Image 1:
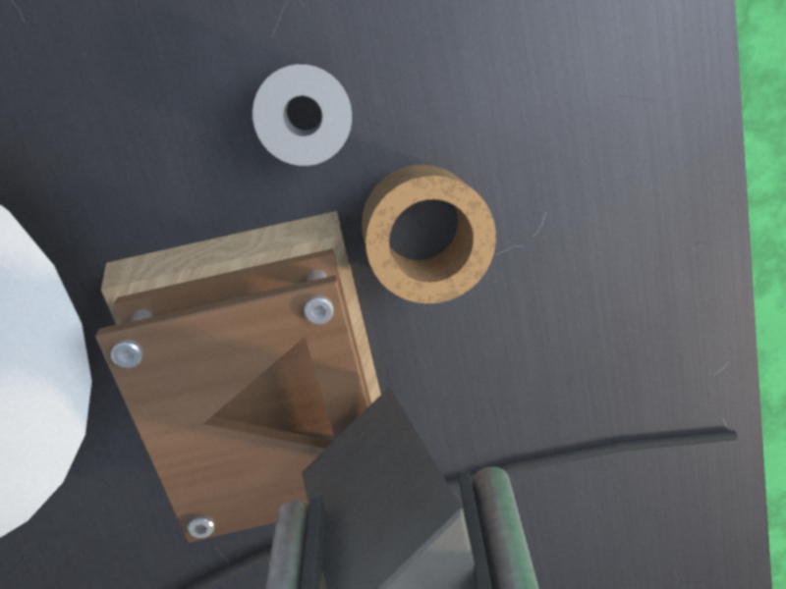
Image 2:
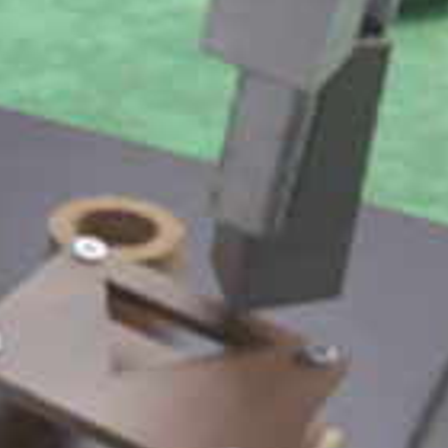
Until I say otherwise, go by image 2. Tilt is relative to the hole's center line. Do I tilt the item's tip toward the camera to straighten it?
No.
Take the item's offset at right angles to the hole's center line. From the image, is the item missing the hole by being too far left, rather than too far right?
No
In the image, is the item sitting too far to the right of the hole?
Yes
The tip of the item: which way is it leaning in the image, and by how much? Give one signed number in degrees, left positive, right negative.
-5.6°
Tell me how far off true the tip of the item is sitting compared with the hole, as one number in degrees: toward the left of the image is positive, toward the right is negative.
-5.6°
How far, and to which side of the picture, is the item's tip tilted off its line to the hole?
5.6° to the right
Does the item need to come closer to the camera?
Yes.
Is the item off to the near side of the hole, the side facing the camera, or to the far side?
far
